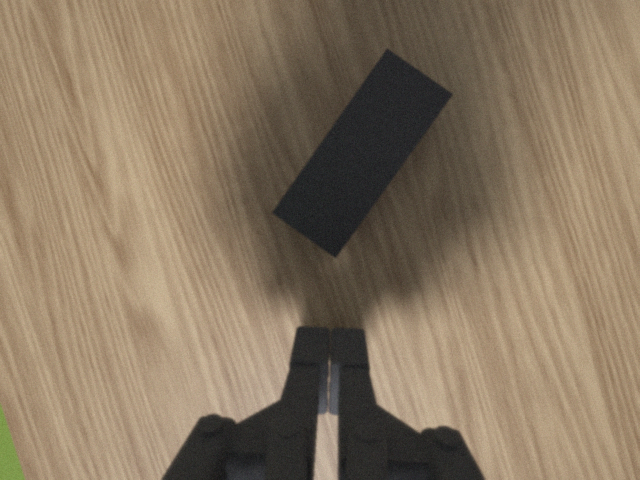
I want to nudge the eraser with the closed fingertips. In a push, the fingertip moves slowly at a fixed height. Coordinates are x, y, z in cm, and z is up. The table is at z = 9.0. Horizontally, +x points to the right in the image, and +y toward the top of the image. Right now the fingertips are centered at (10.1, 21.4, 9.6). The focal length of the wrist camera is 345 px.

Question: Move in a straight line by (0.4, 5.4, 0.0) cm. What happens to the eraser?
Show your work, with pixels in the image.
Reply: The push goes from (329, 350) to (341, 175).
In the image, it goes mostly up.
The center of mass is at (359, 159).
The push's line passes left of the center of mass.
Pushing up, left of the center of mass, turns it clockwise.
Answer: It slides, and turns clockwise by about 15° (seen from above).
